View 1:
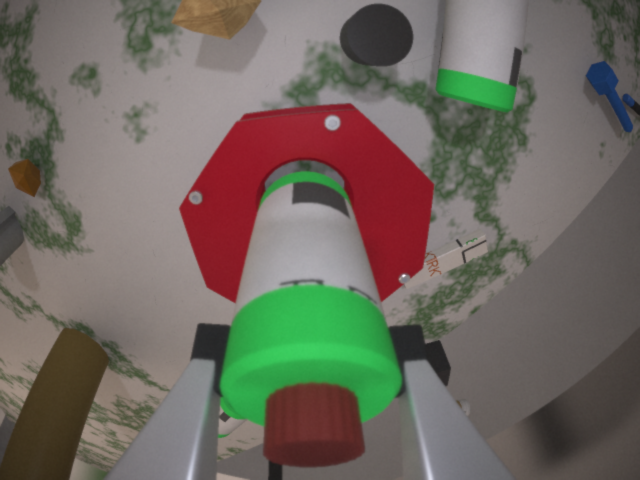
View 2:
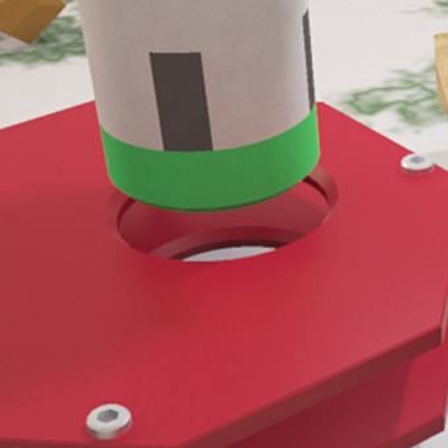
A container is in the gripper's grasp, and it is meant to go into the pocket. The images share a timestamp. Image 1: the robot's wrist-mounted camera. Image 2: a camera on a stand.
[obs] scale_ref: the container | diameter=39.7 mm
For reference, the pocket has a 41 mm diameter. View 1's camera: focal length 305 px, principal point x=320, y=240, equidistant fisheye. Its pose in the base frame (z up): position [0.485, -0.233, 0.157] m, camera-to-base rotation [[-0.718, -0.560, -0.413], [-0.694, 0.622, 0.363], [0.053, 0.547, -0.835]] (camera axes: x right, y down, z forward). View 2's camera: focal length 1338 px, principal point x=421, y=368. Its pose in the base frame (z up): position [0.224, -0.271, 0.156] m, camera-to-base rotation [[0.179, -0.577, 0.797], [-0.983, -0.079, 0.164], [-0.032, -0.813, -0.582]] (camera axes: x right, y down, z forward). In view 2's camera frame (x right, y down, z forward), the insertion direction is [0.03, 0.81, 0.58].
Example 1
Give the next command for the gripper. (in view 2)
It's lined up and straight, so guide it straight in.

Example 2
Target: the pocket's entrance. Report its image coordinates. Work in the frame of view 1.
x=304, y=204

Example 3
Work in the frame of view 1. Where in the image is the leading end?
x=305, y=213

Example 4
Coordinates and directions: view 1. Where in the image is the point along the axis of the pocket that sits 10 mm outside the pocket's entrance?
x=305, y=215

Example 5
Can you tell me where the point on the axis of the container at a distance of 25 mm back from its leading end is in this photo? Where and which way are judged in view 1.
x=306, y=245

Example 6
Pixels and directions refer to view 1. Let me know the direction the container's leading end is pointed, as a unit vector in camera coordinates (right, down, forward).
[-0.05, -0.54, 0.84]

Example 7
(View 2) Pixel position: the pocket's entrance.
x=222, y=200

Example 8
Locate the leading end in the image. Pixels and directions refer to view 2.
x=215, y=167

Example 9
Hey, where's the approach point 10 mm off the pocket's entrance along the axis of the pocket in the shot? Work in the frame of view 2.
x=215, y=153

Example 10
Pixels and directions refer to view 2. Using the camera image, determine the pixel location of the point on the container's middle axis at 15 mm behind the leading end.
x=206, y=93

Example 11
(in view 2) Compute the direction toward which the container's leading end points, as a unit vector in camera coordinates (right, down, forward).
[0.03, 0.81, 0.58]

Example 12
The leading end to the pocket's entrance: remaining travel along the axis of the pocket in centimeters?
0.73 cm

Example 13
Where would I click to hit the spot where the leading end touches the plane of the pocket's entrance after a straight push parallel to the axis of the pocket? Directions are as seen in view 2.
x=220, y=201

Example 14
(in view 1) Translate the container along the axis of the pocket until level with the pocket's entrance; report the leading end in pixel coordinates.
x=304, y=205

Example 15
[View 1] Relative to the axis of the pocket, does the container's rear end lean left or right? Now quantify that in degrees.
0°
